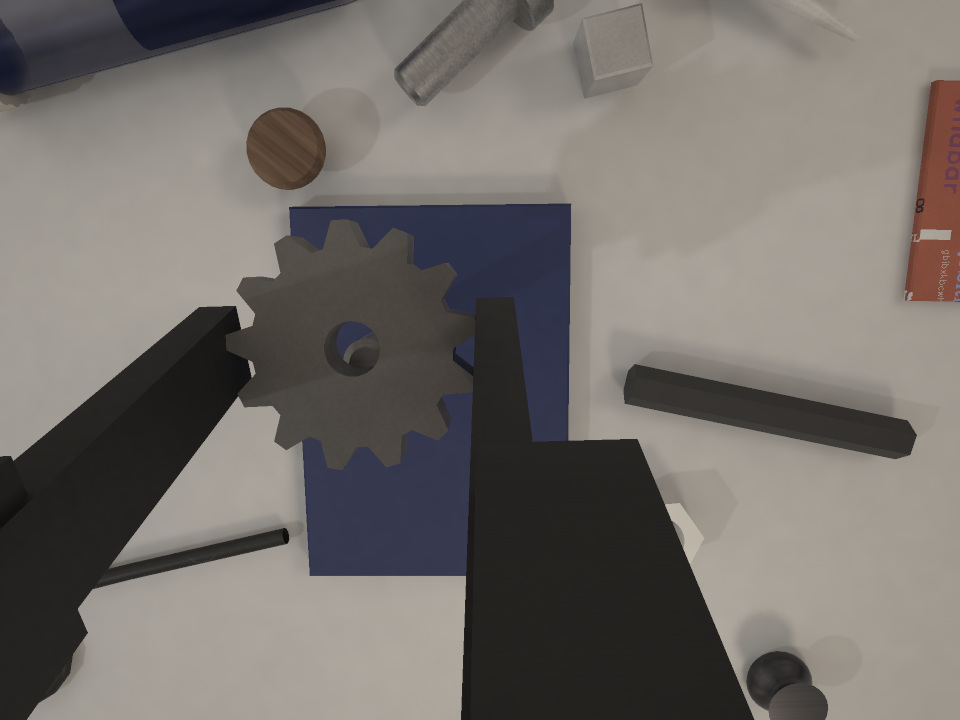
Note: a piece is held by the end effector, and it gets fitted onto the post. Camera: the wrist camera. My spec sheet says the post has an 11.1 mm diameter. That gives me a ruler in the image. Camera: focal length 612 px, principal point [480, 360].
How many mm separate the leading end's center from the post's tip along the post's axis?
Hard to tell from nearly end-on: about 0 to 8 mm. A side view would settle it.
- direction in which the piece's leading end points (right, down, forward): [0.02, -0.15, 0.99]
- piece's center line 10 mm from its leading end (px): [352, 349]
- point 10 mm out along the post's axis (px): [356, 371]

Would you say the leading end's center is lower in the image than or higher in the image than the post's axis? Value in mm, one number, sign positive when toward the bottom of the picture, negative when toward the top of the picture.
-5.2

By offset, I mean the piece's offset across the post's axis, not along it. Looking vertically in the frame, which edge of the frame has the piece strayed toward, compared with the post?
The top edge
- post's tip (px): [365, 363]
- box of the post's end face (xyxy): [349, 347, 382, 380]
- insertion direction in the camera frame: [0.02, -0.15, 0.99]
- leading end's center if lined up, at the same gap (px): [362, 366]
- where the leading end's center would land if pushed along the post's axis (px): [365, 341]
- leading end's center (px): [362, 342]
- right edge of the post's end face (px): [382, 363]
